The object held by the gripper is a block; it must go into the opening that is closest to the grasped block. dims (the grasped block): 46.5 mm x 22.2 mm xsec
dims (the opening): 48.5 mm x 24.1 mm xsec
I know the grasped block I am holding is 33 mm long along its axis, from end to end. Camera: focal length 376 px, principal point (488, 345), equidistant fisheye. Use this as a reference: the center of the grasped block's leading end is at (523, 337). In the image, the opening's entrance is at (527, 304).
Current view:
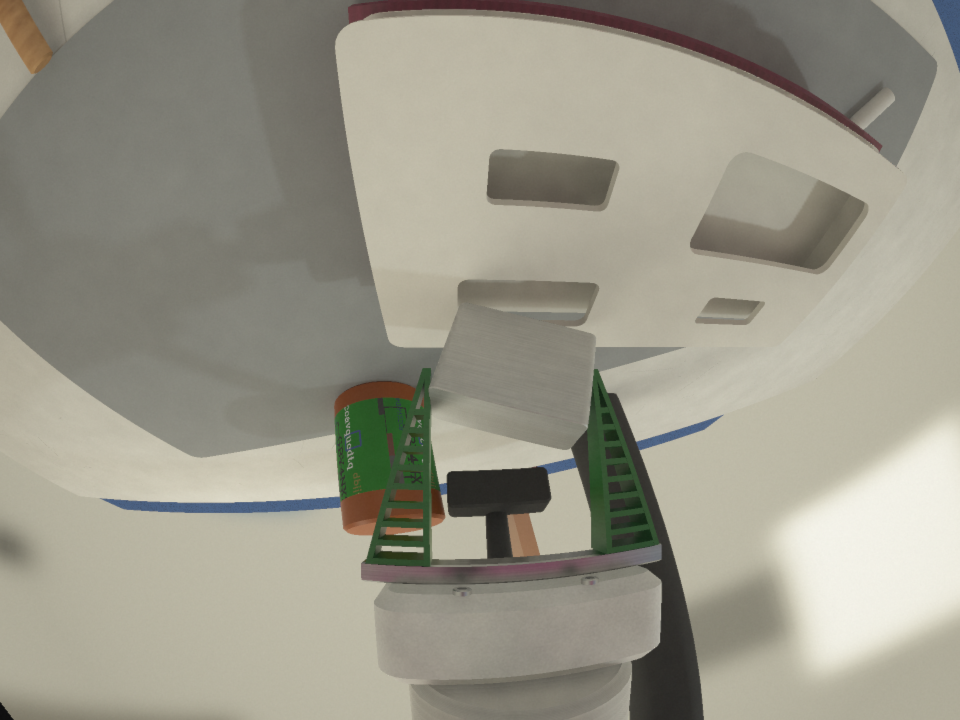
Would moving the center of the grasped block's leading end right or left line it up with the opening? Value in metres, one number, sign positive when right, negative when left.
+0.0026
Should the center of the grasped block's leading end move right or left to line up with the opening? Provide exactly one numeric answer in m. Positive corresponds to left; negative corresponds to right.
-0.0026
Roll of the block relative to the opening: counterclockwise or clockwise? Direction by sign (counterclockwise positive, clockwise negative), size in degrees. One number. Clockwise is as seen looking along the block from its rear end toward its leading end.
-1
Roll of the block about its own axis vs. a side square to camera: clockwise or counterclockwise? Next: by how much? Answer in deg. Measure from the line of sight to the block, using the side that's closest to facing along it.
clockwise, 2°
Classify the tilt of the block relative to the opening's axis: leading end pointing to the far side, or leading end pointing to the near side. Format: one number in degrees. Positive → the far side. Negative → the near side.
+4
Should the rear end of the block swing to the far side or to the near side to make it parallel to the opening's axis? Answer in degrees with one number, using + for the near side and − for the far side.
-4
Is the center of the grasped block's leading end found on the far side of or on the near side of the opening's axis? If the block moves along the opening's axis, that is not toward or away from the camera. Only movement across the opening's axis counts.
far side
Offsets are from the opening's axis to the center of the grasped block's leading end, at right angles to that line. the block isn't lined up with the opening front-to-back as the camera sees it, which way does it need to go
forward, toward the camera
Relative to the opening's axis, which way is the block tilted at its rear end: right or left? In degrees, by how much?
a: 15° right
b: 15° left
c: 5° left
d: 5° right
b
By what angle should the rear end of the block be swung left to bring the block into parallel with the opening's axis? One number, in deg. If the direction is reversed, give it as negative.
-15
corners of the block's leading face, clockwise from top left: (459, 300), (598, 334), (579, 369), (458, 339)
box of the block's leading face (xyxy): [458, 300, 598, 369]
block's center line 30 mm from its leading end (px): (506, 414)
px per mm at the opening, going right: 2.9
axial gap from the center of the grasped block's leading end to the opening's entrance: 0.0100 m
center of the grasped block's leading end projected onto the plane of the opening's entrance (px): (521, 314)
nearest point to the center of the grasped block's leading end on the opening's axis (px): (530, 327)
